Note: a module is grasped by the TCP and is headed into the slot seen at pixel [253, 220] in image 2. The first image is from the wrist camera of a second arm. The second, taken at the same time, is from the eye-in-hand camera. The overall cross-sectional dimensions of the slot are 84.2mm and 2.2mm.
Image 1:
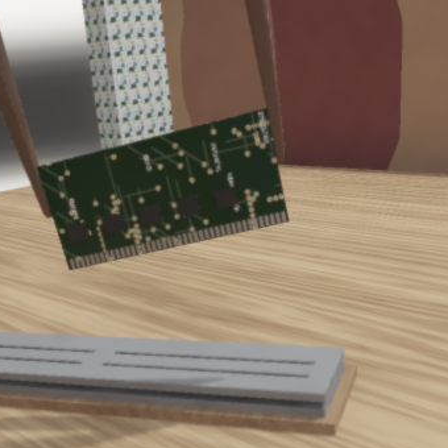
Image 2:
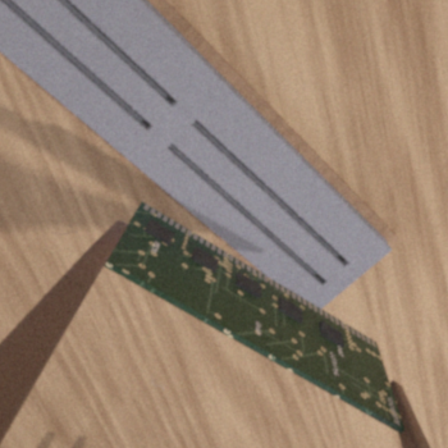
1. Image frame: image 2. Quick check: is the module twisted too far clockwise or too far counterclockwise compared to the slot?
counterclockwise

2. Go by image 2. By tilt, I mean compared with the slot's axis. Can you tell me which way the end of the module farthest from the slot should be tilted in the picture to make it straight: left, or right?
Right

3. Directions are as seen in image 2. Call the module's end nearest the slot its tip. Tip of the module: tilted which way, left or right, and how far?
5° to the right

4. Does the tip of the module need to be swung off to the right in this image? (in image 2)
No.

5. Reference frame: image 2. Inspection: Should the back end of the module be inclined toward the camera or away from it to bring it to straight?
The back end should be inclined 7° away from the camera.

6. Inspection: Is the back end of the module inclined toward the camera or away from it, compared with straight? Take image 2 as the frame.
The back end is inclined 7° toward the camera.

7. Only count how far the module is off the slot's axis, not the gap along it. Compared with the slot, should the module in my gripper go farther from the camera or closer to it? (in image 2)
It should go farther from the camera.

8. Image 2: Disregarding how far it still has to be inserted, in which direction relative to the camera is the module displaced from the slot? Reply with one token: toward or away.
toward
